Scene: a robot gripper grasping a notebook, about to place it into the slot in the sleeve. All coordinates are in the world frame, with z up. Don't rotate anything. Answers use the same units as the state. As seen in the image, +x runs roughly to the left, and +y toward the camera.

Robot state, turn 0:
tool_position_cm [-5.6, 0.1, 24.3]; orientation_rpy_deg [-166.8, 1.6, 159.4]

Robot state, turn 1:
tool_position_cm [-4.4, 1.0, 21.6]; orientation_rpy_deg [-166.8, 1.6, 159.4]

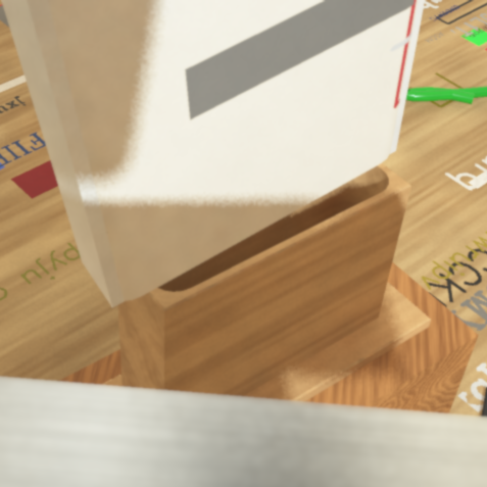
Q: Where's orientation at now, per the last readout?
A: [-166.8, 1.6, 159.4]

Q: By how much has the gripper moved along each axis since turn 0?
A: [1.2, 0.9, -2.7]

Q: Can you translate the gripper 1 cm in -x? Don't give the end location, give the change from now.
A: [-1.0, 0.0, 0.0]

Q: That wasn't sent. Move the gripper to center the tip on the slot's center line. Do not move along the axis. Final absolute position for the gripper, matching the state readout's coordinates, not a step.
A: [-4.9, -1.2, 21.6]
